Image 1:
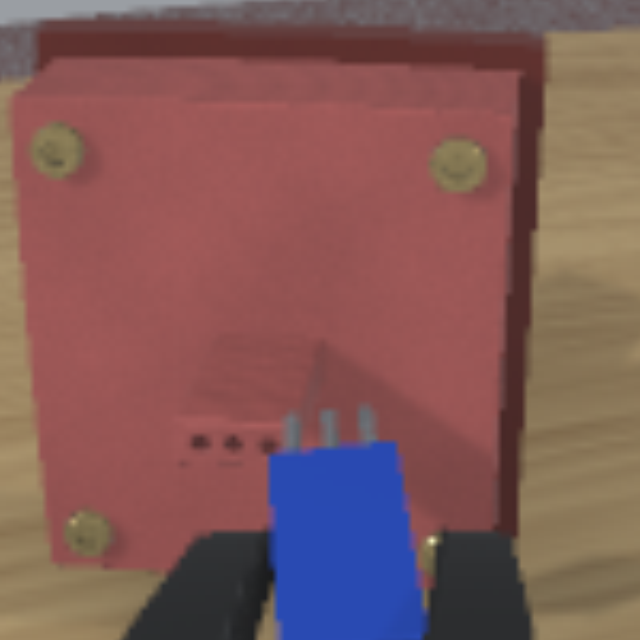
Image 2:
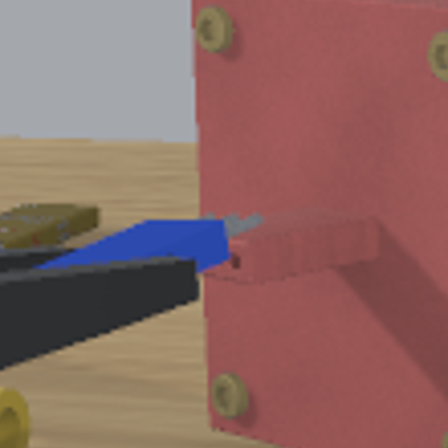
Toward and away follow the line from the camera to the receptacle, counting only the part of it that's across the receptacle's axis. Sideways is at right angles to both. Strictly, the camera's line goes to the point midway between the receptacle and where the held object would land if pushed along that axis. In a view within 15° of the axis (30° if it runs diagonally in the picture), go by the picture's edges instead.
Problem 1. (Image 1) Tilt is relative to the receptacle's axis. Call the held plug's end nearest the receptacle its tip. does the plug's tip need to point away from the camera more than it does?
yes
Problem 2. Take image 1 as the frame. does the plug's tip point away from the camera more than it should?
no
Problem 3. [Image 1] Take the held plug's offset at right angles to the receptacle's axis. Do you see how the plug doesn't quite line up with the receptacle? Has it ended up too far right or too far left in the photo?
It's ended up too far right.
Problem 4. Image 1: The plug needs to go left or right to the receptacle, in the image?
Left
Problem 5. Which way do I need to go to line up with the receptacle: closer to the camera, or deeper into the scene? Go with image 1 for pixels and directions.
Deeper into the scene.
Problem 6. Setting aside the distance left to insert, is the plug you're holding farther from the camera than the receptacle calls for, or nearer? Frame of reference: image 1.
Nearer
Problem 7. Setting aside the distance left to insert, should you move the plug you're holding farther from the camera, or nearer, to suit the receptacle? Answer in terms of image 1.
Farther
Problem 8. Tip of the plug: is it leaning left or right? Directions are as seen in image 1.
Left.
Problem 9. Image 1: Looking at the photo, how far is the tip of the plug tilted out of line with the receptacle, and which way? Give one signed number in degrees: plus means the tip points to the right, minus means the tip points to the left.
-13°
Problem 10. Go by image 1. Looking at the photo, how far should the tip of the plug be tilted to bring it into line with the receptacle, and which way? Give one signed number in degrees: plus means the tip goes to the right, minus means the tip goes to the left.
13°
